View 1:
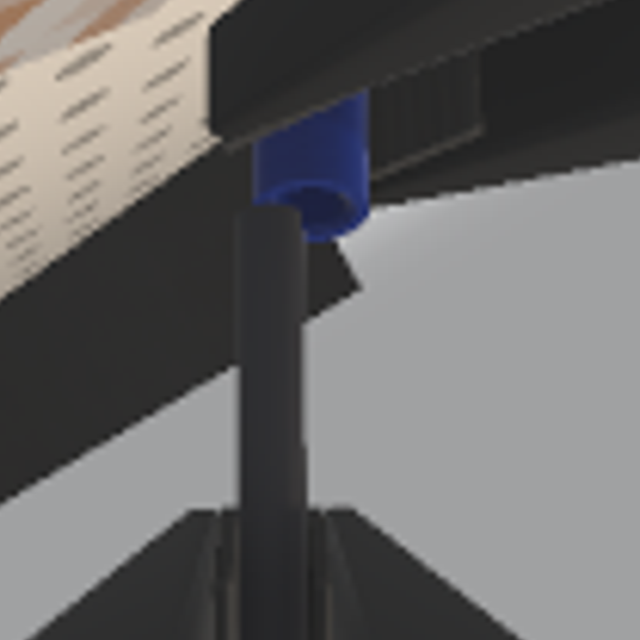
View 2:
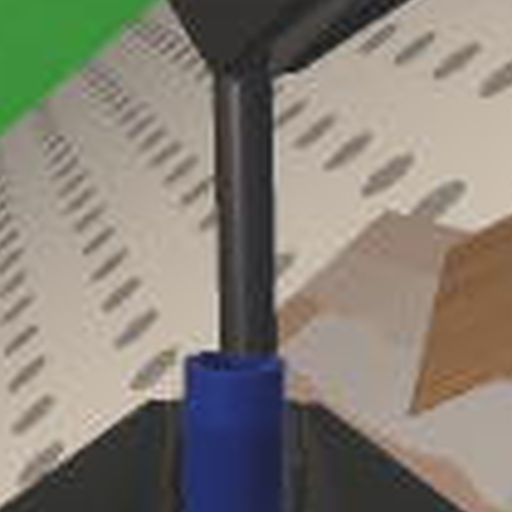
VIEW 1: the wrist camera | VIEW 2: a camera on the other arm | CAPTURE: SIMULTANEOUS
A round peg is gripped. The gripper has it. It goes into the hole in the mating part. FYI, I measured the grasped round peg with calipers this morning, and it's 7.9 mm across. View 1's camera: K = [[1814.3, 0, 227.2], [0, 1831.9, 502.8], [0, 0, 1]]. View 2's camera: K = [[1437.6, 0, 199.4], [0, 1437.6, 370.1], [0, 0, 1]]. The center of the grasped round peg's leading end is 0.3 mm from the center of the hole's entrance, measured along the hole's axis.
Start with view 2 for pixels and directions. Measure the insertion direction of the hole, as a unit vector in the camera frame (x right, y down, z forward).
[0.00, 0.97, 0.24]
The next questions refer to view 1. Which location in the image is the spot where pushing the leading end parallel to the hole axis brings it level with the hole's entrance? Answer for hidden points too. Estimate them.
(269, 217)
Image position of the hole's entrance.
(310, 212)
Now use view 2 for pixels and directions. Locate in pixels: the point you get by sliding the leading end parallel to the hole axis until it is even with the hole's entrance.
(248, 353)
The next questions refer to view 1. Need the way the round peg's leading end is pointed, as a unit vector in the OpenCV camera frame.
[0.00, -0.94, 0.34]
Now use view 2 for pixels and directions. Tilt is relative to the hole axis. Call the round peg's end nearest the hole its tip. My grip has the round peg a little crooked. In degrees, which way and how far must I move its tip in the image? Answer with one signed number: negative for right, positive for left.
2°
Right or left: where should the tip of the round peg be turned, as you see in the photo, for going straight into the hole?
left
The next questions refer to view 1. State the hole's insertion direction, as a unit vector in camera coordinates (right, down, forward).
[0.00, -0.93, 0.38]
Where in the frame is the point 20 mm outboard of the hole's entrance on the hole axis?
(312, 364)
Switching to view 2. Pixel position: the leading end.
(248, 351)
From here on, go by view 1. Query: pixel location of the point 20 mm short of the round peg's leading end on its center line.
(270, 374)
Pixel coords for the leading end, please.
(269, 219)
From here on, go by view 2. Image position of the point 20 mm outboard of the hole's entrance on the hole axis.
(235, 213)
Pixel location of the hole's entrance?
(234, 361)
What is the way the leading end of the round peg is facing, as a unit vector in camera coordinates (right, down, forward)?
[0.03, 0.98, 0.21]
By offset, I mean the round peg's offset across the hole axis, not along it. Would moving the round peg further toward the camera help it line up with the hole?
Yes
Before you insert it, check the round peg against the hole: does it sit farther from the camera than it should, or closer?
Farther
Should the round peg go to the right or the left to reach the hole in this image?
The left
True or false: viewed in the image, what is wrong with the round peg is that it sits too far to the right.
True
